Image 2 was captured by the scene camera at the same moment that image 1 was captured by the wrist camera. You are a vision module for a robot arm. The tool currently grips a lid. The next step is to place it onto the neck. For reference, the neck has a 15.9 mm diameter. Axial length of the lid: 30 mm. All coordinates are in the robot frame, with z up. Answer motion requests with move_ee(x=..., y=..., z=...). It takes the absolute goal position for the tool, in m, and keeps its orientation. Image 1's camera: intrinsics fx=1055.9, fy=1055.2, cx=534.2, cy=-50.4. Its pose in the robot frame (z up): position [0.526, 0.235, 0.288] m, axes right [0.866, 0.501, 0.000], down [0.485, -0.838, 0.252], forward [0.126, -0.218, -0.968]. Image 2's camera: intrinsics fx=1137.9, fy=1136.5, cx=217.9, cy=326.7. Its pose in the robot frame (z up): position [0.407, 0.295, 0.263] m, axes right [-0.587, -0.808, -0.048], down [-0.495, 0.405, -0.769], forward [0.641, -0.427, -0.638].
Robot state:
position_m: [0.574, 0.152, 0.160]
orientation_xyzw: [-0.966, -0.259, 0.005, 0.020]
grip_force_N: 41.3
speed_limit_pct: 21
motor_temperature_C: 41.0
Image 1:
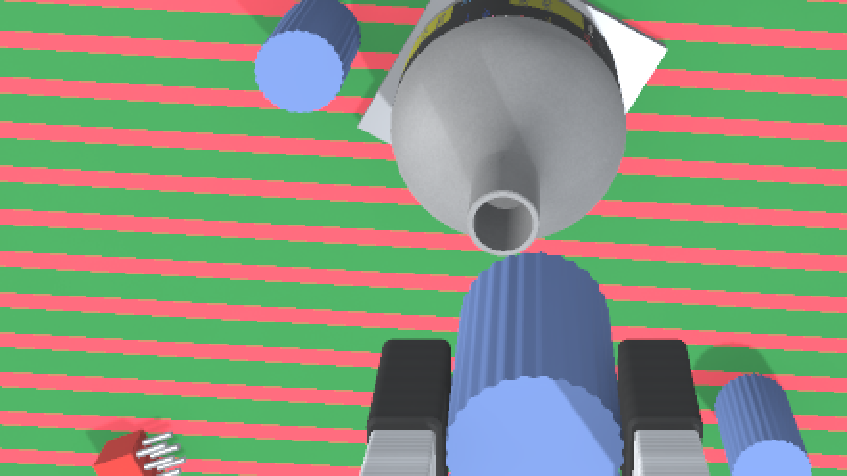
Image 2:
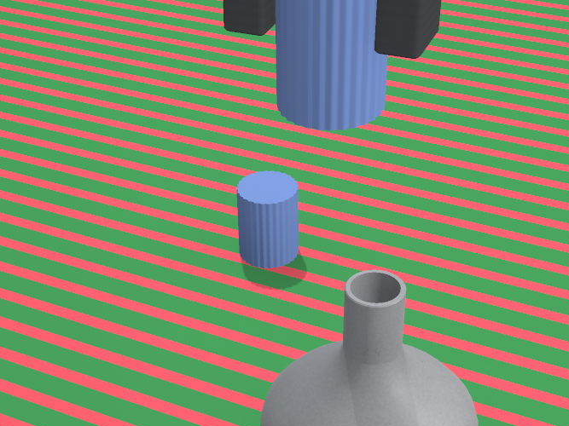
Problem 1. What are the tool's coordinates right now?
[0.574, 0.152, 0.160]
